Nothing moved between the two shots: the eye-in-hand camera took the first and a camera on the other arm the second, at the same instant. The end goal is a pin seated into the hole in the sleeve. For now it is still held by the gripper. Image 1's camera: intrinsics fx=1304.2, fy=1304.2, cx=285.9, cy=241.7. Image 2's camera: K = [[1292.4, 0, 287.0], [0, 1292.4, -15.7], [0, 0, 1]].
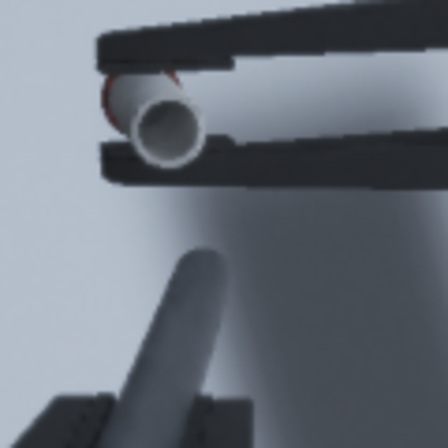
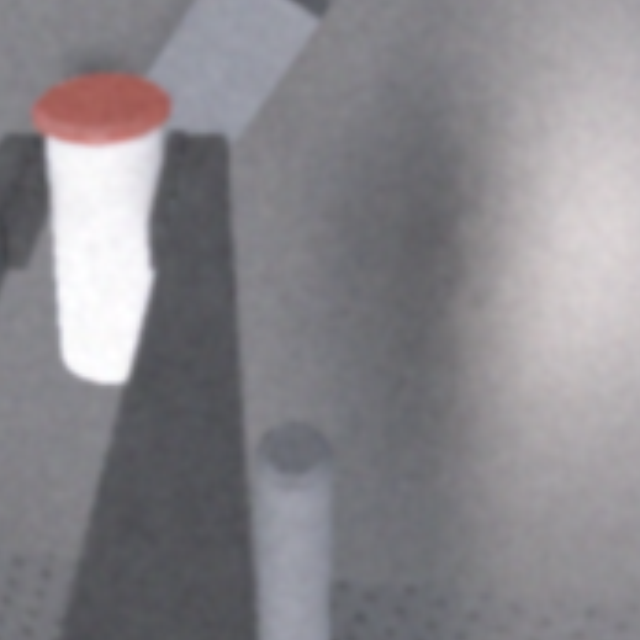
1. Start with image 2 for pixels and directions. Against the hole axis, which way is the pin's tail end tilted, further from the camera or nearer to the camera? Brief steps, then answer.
Tip at (293, 450)
30 mm back along its center line: (294, 577)
If it were straight, that would be at (294, 634)
The difference has a component of 49.8 px further from the camera
At about 5.86 px/mm, that's 49.8 / 5.86 = 8.5 mm
Its tail end leans asin(8.5 / 30) = 16° that way, so its tip points nearer to the camera
So: Further
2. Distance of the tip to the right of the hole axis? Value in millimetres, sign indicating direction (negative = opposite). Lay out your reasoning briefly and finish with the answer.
Tip at (293, 450), hole at (117, 349)
Gap along the axis ≈ 12.4 mm
Pushed straight in, it lands at (293, 367)
Its miss has a component of 175.4 px to the right
Scale that way ≈ 8.15 px/mm
Offset = 175.4 / 8.15 = 21.5 mm
So: 21.5
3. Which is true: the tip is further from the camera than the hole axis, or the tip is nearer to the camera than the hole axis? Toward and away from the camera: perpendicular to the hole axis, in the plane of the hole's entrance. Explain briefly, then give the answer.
Image 2: tip at (293, 450), hole at (117, 349)
Image 1: tip at (204, 274), hole at (168, 130)
Let g be the gap along the axis, d the offset away from image 2's camera, and s the offset to the right in image 2
s ≈ 21.5 mm
In image 2 it looks 14.2 mm out along the axis: 0.81 g - 0.58 d + 0.05 s = 14.2
In image 1 it looks -10.5 mm across the axis (right is positive): -0.74 d - 0.68 s = -10.5
Solving: g = 12.2 mm, d = -5.6 mm
So: Nearer
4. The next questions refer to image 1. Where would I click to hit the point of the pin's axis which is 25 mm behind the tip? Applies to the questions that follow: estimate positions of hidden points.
(186, 325)
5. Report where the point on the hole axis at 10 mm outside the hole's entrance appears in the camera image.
(178, 142)
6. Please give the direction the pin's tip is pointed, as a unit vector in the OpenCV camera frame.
[0.05, -0.28, 0.96]
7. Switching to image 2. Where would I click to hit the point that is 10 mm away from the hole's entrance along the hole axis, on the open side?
(121, 415)
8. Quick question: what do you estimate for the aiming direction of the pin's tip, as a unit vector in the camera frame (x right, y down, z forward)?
[-0.01, -0.80, -0.60]
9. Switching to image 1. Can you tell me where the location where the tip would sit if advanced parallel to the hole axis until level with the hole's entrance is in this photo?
(191, 253)
